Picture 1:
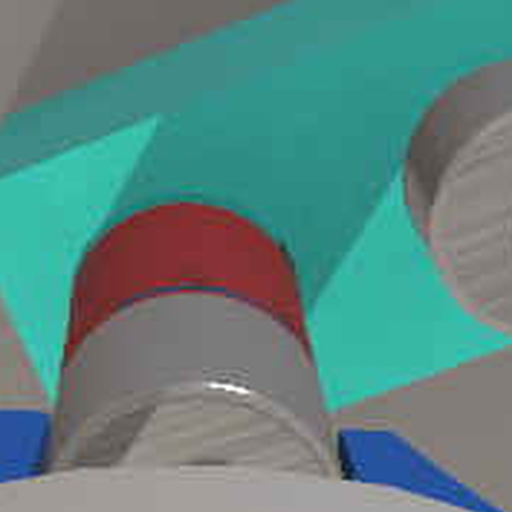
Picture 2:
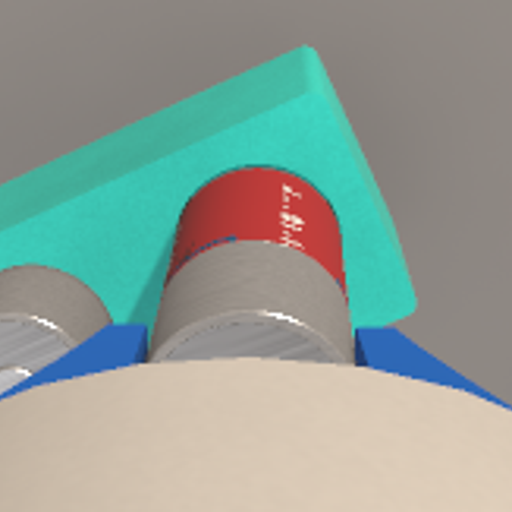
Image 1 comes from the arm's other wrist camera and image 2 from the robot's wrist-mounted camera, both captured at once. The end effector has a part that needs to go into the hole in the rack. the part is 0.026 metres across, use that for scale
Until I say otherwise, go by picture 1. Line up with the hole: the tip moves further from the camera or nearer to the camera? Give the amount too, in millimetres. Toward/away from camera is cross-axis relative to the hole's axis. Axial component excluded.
Nearer, 0.3 mm

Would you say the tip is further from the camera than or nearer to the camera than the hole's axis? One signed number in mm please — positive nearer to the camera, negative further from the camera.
-0.3

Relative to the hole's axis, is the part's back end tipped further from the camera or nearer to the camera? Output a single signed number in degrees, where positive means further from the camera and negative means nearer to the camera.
0

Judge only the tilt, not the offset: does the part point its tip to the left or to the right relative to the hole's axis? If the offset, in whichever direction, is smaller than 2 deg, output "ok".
ok
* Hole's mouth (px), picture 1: (185, 303)
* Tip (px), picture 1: (185, 310)
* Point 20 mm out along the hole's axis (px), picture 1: (185, 374)
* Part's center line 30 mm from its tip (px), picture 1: (189, 423)
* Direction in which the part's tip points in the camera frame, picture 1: [-0.01, -0.31, 0.95]
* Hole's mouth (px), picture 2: (258, 244)
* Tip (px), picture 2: (258, 245)
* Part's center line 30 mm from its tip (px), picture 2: (253, 333)
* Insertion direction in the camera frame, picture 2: [0.03, -0.33, 0.94]
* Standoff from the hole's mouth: 1.4 mm
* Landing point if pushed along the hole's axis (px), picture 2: (258, 242)
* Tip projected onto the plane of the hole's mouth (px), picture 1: (185, 305)
